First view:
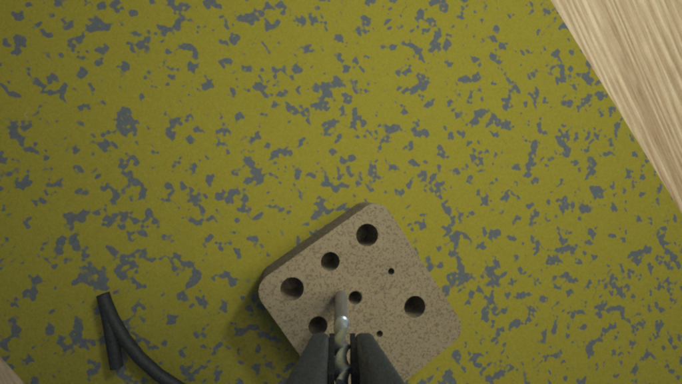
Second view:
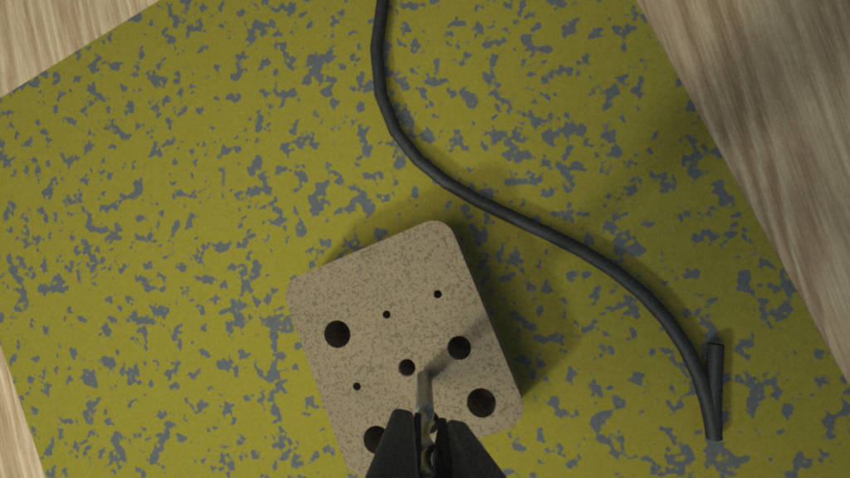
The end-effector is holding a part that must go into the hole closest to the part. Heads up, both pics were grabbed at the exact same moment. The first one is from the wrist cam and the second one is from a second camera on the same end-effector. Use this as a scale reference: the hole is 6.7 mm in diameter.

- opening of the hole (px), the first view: [355, 298]
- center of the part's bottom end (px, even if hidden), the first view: [340, 296]
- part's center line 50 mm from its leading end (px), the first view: [341, 337]
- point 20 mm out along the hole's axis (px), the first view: [365, 311]
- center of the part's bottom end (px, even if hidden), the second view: [424, 377]
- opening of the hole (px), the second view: [407, 367]
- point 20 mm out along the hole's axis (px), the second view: [396, 381]
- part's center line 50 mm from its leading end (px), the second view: [425, 432]
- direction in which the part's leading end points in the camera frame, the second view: [0.00, 0.00, 1.00]
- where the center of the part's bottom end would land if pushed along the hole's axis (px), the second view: [424, 376]
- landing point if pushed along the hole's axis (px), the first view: [340, 295]
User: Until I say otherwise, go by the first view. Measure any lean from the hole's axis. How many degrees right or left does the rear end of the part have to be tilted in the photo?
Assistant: 10° right.
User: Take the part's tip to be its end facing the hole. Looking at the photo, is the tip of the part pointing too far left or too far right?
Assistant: It's pointing too far right.
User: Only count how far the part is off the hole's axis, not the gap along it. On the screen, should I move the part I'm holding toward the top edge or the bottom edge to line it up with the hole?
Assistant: bottom
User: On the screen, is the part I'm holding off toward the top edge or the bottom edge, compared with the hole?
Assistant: top
